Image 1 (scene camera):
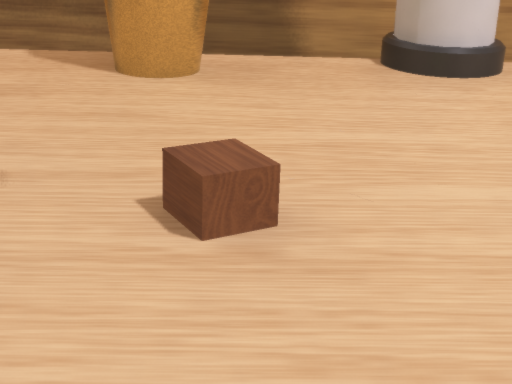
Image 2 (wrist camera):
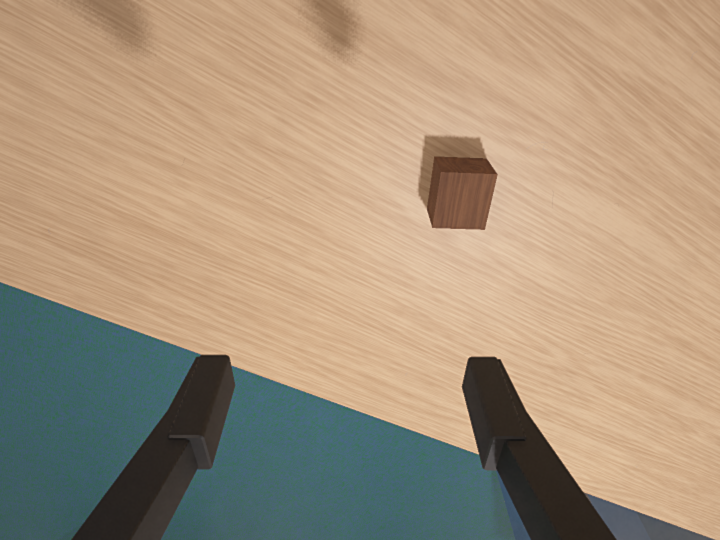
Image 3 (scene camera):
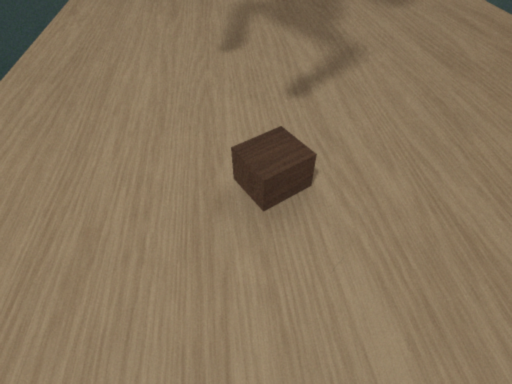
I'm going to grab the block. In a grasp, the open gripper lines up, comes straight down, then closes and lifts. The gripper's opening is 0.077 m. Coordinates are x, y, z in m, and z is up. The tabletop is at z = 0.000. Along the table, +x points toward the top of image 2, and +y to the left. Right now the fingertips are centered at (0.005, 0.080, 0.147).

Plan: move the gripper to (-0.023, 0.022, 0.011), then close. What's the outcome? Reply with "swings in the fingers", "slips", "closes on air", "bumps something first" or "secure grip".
closes on air

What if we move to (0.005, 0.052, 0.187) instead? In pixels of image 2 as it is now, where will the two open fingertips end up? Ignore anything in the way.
(309, 485) and (604, 486)

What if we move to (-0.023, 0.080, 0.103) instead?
(265, 342) and (436, 343)

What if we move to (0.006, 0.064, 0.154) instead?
(279, 385) and (520, 387)

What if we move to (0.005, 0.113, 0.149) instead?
(129, 376) and (365, 377)
